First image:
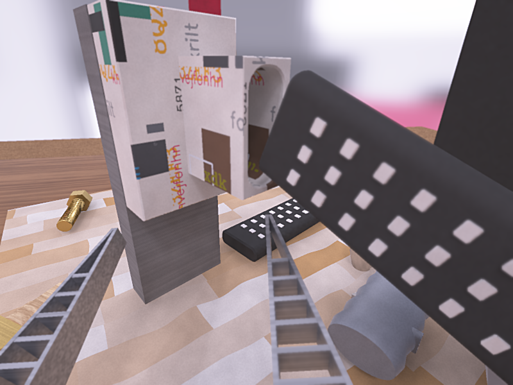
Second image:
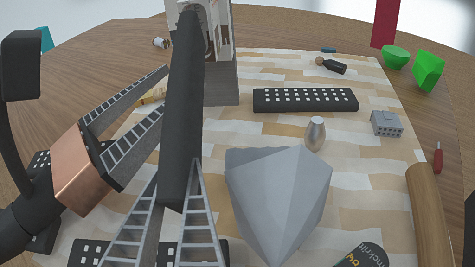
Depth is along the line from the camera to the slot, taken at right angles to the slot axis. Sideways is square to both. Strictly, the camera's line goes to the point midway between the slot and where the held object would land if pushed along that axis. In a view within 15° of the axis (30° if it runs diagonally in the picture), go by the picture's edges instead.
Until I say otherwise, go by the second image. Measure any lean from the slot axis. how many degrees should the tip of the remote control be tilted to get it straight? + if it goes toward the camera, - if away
-15.2°
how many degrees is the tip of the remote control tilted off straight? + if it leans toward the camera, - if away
+15.2°
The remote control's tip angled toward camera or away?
toward
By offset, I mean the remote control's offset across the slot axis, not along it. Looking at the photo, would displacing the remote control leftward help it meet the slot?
No
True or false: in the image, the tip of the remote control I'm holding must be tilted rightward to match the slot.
True
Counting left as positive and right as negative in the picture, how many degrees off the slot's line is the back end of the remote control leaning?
-17.9°
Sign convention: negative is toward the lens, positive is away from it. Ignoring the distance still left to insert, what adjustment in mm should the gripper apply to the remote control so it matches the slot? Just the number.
2.9
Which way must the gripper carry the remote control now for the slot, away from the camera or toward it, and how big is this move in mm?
Away from the camera, 2.9 mm.
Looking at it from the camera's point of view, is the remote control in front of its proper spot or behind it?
front
